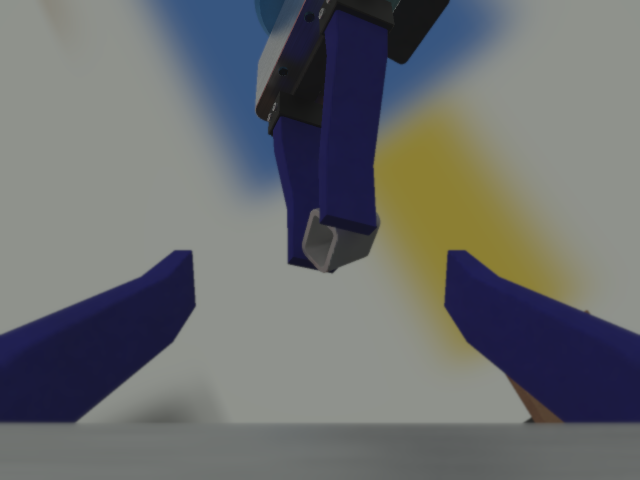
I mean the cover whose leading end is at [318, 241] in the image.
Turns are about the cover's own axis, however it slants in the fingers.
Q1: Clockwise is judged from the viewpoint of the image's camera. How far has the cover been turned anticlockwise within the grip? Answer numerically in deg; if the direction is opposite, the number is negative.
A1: +19
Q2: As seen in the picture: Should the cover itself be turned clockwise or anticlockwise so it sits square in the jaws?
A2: clockwise
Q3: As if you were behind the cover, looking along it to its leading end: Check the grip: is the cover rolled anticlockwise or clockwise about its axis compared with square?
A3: clockwise
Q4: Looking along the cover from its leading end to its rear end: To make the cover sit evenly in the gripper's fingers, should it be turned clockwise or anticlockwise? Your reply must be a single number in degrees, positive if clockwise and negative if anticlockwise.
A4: +19
